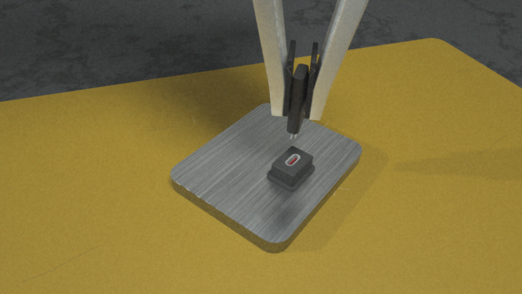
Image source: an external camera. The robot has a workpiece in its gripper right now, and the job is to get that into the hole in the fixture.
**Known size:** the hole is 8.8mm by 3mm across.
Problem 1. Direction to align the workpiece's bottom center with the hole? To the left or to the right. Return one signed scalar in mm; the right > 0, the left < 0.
1.1
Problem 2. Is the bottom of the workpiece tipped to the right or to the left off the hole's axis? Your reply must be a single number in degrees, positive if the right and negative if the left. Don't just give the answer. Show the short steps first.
Bottom at (294, 134)
30 mm back along its center line: (298, 90)
If it were straight, that would be at (301, 84)
The difference has a component of 1.4 px to the left
At about 2.16 px/mm, that's 1.4 / 2.16 = 0.6 mm
Its top leans asin(0.6 / 30) = 1° that way, so its bottom points to the right
Answer: 1
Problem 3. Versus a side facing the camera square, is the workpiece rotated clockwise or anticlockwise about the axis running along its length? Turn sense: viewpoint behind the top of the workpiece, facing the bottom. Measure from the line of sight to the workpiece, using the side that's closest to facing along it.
clockwise
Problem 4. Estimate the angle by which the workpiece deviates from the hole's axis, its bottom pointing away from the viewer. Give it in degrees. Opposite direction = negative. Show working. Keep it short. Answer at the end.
Bottom at (294, 134)
30 mm back along its center line: (298, 90)
If it were straight, that would be at (301, 84)
The difference has a component of 5.2 px toward the viewer
At about 1.13 px/mm, that's 5.2 / 1.13 = 4.6 mm
Its top leans asin(4.6 / 30) = 9° that way, so its bottom points away from the viewer
Answer: 9
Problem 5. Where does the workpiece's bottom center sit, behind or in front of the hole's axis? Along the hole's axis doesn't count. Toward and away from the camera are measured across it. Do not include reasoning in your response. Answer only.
behind
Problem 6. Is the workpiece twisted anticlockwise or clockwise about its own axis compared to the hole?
anticlockwise
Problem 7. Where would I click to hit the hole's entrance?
(292, 159)
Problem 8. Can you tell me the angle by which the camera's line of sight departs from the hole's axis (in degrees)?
48
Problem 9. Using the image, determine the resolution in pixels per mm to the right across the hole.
1.9
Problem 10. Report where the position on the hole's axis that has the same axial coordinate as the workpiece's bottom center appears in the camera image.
(295, 144)
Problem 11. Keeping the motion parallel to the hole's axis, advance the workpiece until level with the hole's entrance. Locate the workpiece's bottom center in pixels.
(292, 149)
